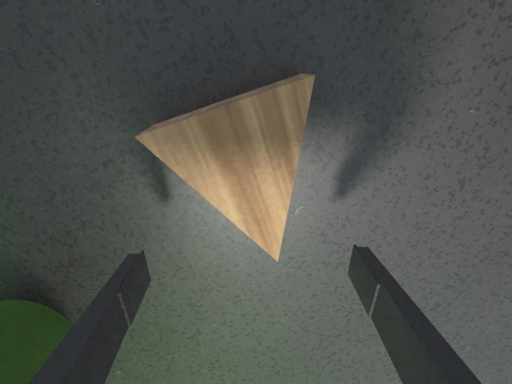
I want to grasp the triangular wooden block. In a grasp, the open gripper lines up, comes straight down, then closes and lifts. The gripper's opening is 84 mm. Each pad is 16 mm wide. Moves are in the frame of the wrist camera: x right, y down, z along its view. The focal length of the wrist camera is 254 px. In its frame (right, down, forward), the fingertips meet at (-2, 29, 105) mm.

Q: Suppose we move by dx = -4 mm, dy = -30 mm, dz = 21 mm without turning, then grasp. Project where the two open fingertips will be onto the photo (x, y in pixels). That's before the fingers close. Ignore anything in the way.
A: (157, 192) and (327, 188)

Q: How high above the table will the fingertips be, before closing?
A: 10 mm

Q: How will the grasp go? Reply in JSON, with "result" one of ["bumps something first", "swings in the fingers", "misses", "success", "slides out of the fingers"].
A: {"result": "success"}

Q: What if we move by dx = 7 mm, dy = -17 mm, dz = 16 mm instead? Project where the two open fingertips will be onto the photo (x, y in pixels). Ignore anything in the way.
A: (177, 220) and (352, 216)
